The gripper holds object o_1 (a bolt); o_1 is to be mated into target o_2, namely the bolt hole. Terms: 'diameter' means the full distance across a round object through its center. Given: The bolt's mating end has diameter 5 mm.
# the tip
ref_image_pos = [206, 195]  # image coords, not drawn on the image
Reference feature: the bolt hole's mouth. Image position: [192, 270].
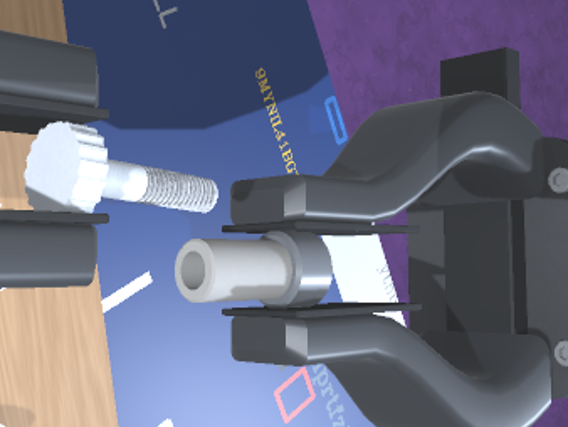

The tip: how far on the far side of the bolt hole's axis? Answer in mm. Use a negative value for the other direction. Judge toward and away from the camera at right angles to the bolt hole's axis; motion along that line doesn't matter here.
-4.5
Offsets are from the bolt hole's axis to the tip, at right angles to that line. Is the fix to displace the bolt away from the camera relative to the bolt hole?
Yes
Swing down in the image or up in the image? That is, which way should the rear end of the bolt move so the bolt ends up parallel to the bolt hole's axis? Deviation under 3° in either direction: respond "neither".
down
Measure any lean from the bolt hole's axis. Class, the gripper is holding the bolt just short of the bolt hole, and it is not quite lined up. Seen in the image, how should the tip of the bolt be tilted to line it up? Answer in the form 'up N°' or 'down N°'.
up 4°
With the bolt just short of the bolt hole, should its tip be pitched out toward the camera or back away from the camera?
Out toward the camera
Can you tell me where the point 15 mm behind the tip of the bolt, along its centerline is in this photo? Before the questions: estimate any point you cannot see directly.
[119, 180]
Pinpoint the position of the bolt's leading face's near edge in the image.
[218, 195]
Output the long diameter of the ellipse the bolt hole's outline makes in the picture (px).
39
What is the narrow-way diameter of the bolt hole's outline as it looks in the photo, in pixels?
24
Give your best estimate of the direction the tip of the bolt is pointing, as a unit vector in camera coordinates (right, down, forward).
[0.64, 0.13, 0.76]
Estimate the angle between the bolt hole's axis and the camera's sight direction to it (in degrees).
51
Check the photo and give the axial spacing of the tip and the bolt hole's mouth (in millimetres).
1.6
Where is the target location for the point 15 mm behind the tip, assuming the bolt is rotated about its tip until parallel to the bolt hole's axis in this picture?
[115, 189]
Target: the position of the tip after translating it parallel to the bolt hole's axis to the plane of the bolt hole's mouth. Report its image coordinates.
[215, 196]
